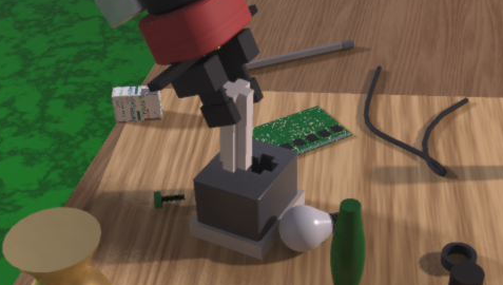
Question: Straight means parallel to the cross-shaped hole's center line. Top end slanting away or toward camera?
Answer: toward

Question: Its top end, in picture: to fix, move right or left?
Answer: left

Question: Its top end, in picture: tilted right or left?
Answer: right

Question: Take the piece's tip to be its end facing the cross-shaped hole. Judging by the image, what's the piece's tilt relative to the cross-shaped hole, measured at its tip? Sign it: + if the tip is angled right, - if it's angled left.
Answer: -3°

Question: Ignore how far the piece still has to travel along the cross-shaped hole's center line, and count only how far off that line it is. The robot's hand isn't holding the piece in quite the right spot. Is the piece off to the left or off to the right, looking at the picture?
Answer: It's off to the left.

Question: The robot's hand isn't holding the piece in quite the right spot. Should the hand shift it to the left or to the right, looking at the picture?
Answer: It should shift it to the right.

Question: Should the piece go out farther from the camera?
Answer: Yes

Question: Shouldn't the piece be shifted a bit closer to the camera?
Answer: No
